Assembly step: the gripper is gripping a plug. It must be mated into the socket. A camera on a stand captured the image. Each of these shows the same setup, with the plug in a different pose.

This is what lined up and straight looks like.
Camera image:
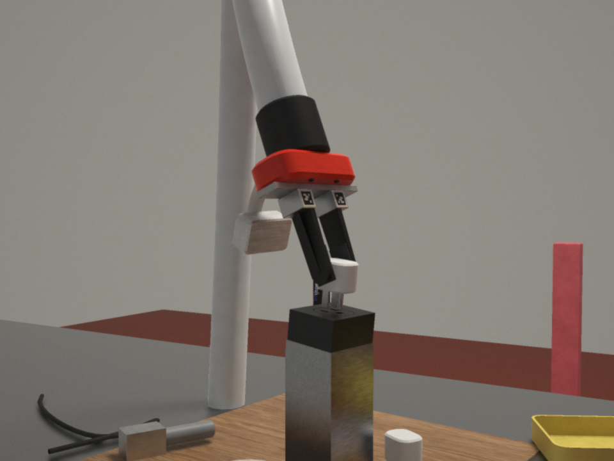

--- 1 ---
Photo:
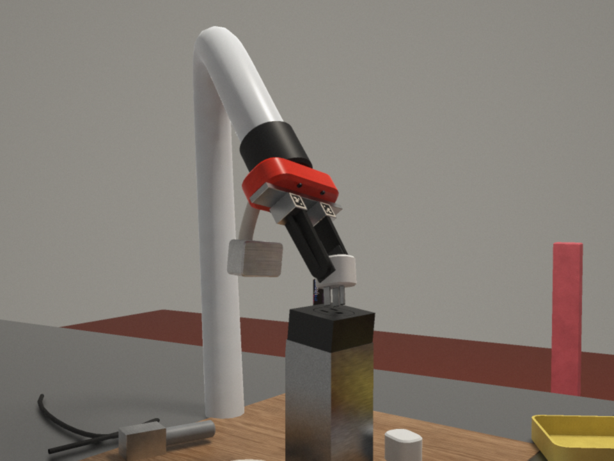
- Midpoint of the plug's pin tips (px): (337, 305)

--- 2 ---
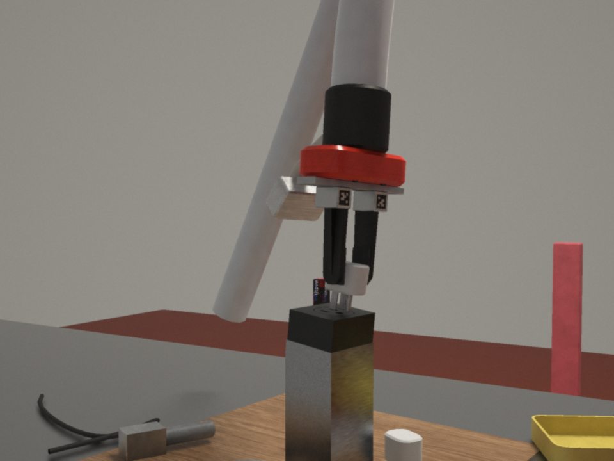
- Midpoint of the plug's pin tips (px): (342, 310)

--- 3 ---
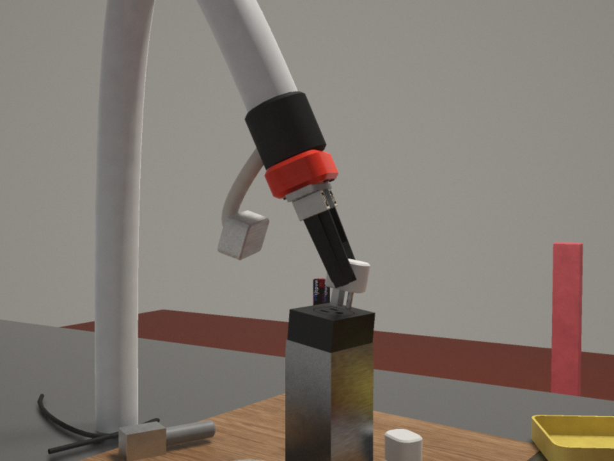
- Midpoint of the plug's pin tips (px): (341, 307)

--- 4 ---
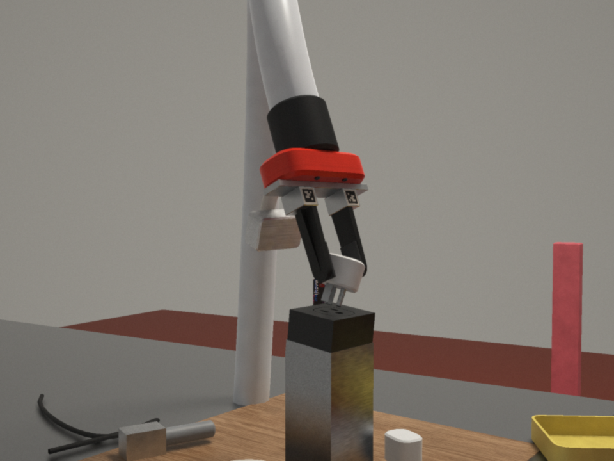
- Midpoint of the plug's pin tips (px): (331, 304)

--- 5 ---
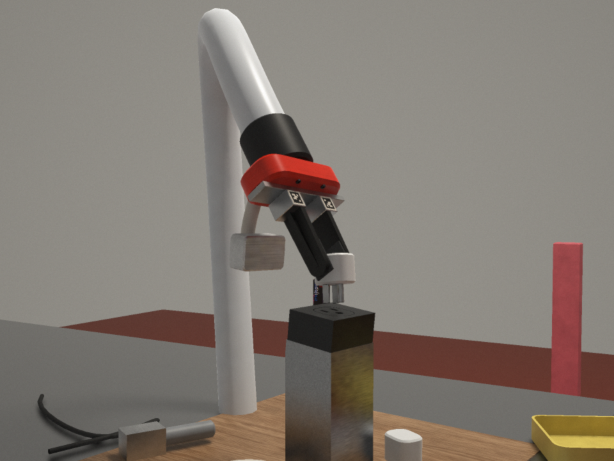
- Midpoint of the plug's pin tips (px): (336, 302)

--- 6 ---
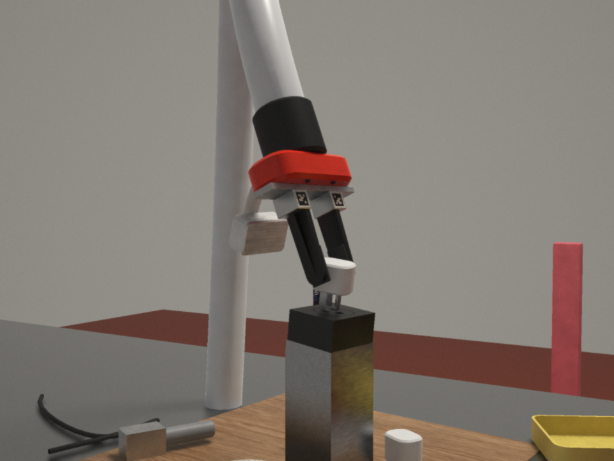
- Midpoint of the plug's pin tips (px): (330, 308)

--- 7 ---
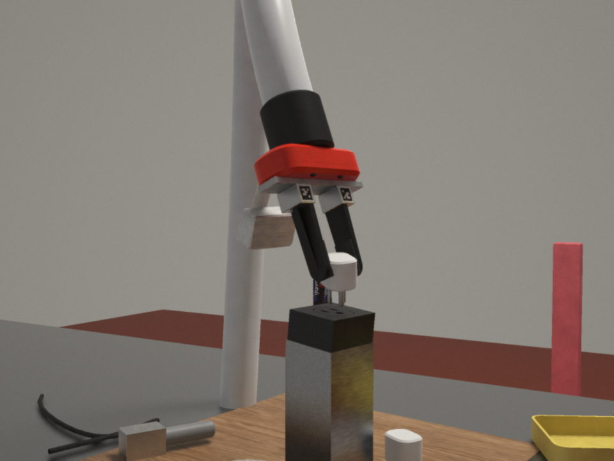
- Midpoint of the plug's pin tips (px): (338, 304)
